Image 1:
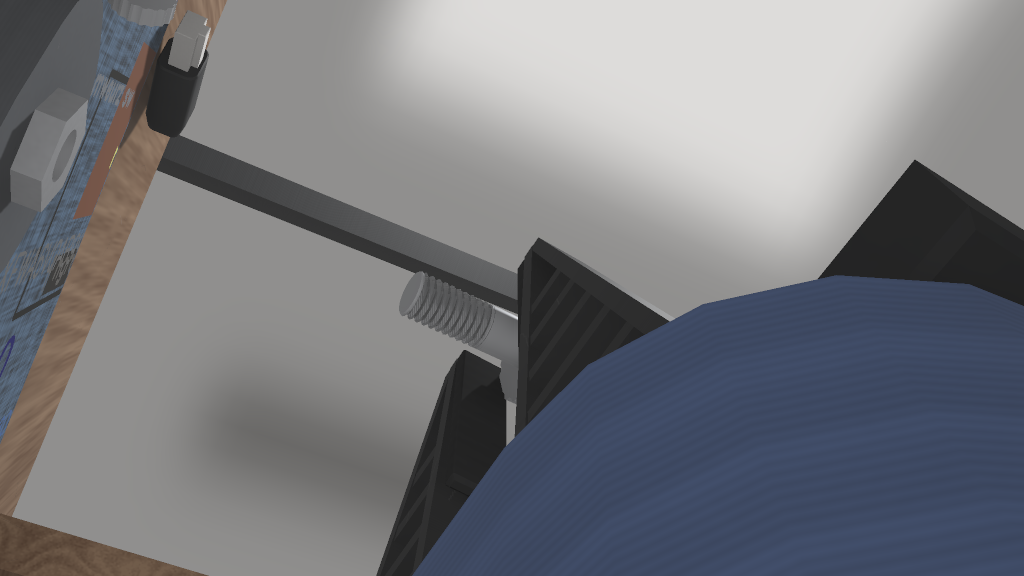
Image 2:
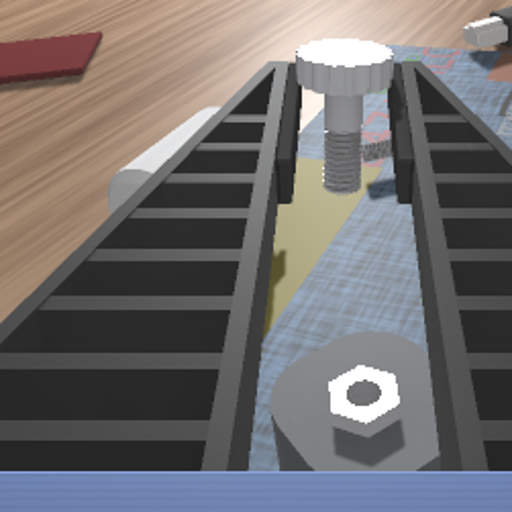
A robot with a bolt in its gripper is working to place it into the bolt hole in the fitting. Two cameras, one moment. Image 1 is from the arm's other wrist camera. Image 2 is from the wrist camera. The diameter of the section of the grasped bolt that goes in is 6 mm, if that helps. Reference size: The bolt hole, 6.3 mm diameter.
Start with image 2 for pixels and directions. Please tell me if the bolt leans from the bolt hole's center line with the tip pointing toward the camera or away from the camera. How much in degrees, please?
Toward, 5 degrees

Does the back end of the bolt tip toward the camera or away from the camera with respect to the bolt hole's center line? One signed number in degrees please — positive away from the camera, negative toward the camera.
5

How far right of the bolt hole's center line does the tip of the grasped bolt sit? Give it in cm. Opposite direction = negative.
0.00
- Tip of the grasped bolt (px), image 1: (410, 292)
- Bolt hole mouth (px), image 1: (64, 155)
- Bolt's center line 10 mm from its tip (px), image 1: (480, 325)
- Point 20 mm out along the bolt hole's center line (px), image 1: (240, 225)
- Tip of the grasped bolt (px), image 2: (342, 187)
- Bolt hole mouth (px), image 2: (363, 393)
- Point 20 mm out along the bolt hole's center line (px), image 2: (353, 298)
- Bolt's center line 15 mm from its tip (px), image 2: (344, 95)
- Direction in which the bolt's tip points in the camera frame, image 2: [-0.02, 0.96, 0.28]
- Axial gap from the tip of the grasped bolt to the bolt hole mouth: 4.11 cm
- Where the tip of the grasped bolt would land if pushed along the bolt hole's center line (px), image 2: (363, 393)
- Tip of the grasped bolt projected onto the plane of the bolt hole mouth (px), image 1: (64, 156)

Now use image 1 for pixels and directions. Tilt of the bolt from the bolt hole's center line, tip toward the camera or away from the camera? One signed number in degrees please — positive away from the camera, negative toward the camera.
-8

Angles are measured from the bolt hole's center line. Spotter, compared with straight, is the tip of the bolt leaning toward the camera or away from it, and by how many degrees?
Toward the camera, 8°
